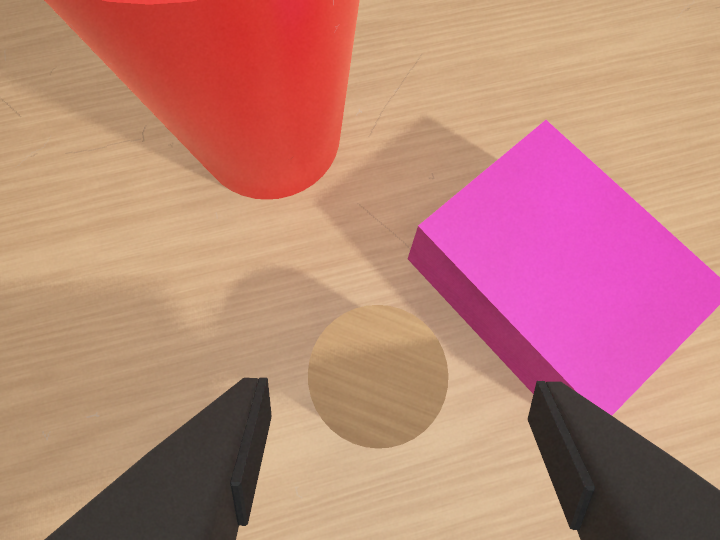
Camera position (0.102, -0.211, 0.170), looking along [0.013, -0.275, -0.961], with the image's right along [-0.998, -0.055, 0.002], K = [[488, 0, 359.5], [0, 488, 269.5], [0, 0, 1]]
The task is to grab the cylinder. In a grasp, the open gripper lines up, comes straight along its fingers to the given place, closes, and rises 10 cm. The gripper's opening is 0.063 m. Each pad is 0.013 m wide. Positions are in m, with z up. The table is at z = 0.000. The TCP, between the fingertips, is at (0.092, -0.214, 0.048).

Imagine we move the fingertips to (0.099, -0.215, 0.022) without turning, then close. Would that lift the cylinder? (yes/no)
yes
